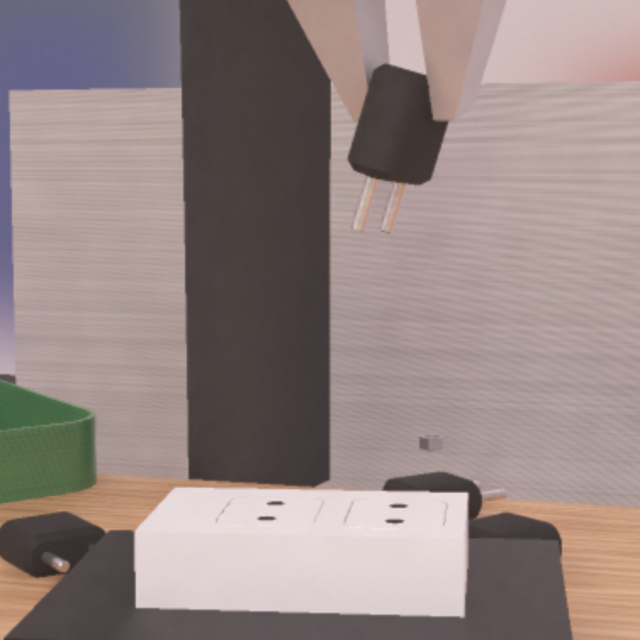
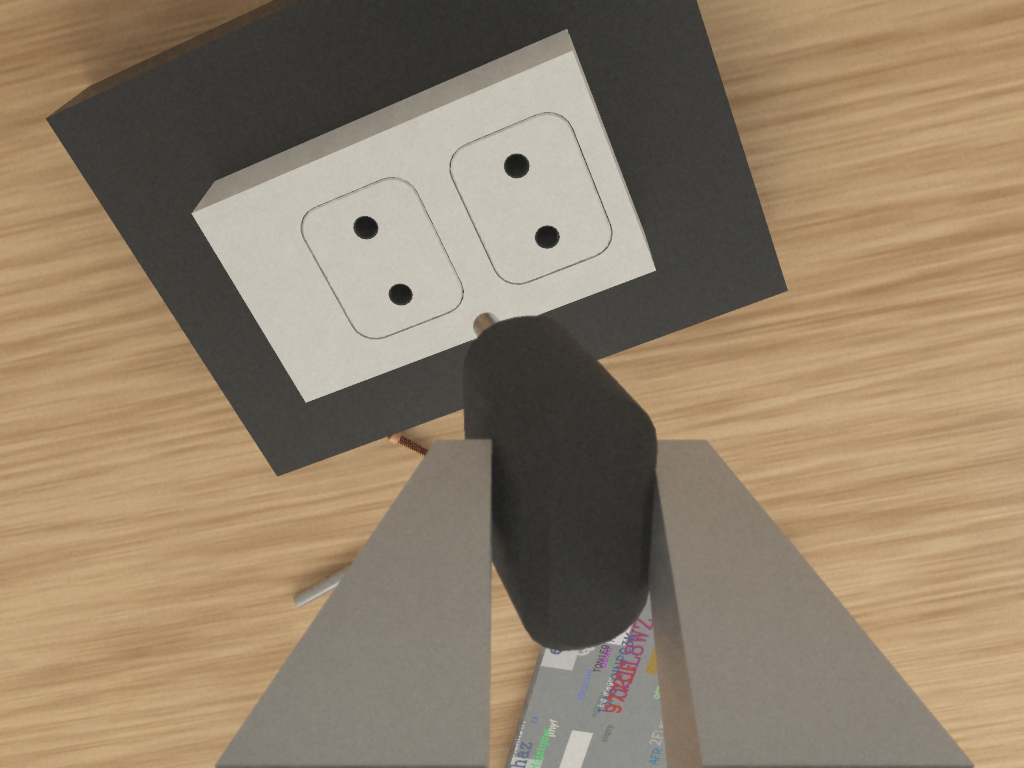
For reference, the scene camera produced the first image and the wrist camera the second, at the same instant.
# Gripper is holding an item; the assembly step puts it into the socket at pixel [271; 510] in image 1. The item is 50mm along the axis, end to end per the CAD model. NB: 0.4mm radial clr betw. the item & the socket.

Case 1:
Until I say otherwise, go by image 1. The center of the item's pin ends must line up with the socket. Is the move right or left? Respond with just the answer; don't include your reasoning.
Left

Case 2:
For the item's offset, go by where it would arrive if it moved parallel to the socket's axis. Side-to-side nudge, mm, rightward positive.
-31 mm

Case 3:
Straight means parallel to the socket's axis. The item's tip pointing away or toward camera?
away

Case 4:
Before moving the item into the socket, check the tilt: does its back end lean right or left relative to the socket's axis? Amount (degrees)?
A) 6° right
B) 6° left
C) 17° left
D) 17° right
D

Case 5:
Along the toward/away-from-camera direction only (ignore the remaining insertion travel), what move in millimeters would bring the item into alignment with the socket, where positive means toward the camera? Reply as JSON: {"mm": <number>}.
{"mm": 2}

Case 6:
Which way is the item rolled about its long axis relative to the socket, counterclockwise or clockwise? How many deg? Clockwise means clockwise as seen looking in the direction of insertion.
Clockwise, 23°

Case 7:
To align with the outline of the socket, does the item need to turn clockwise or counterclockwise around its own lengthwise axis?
Counterclockwise
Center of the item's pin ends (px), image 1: [371, 230]
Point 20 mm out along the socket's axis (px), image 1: [270, 447]
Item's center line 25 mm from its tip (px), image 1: [394, 152]
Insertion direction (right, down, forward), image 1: [0.01, 1.00, 0.08]
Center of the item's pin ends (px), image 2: [486, 378]
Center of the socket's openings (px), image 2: [383, 261]
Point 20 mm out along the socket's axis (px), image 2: [374, 297]
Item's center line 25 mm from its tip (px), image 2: [533, 448]
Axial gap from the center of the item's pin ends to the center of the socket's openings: 87 mm
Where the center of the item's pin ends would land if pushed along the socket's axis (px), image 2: [492, 195]
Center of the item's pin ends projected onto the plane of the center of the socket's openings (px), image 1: [372, 508]

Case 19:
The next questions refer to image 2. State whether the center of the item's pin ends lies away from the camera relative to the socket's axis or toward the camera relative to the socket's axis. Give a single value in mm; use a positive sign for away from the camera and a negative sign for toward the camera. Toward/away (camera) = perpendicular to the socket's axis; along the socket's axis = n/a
-21

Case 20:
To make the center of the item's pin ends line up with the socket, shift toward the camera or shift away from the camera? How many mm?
Away, 21 mm

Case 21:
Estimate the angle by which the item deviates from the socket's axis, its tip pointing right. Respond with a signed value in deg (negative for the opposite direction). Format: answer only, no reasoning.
-15

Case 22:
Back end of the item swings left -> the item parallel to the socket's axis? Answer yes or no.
Yes
